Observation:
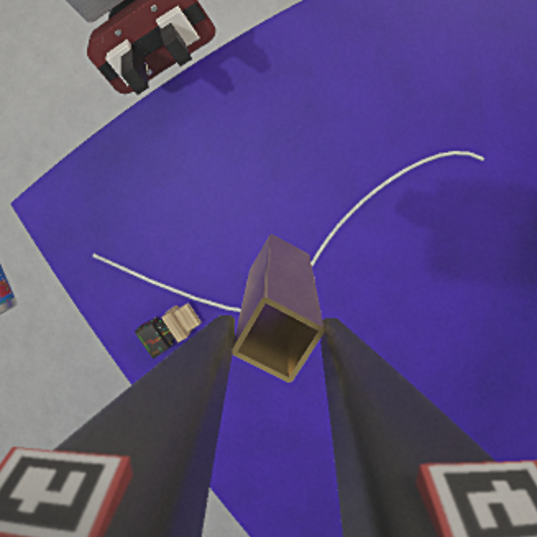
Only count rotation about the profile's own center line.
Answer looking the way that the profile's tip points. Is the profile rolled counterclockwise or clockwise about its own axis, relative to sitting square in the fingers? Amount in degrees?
Clockwise, 28°
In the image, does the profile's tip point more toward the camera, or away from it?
Away
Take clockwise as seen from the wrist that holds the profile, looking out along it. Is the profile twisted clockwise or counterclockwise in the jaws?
Clockwise
